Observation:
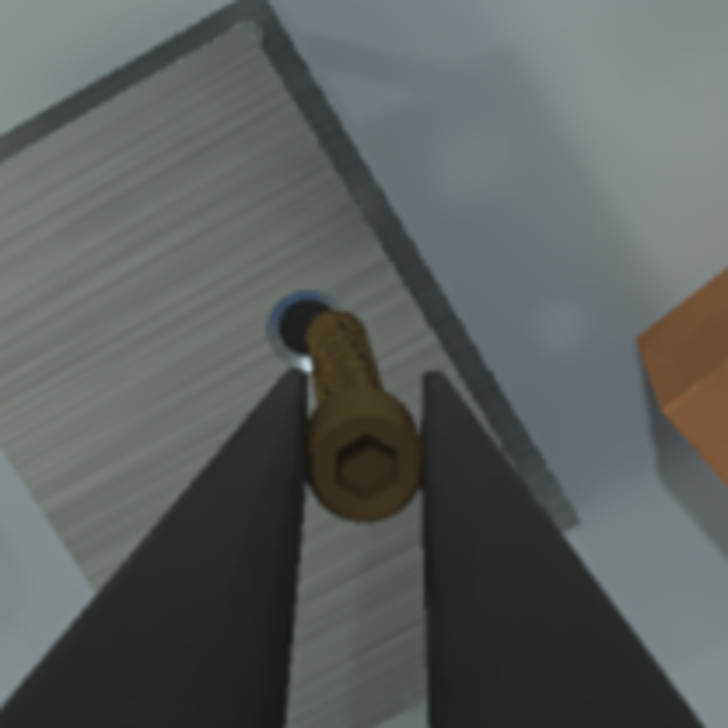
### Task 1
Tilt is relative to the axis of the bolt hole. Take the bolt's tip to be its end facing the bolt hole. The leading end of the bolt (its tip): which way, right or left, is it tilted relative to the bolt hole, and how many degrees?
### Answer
Left, 4.7°
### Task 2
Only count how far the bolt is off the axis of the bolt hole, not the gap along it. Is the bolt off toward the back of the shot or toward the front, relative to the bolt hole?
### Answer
Toward the front
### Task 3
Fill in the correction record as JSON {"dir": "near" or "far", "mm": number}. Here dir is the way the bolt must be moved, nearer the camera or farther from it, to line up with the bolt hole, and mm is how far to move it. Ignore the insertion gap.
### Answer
{"dir": "far", "mm": 8.2}
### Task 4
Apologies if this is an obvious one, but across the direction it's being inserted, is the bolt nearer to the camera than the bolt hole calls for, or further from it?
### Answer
nearer
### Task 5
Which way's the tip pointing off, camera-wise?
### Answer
Away from the camera.
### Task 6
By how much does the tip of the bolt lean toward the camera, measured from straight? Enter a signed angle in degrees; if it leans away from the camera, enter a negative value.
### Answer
-5.4°
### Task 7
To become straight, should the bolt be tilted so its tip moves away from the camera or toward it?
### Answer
It should be tilted so its tip moves toward the camera.
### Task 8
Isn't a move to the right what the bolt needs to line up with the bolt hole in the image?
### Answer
No
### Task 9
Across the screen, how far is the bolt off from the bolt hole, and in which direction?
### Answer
3.8 mm to the right
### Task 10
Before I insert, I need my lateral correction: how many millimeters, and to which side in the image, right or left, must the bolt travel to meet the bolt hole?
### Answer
3.8 mm, left
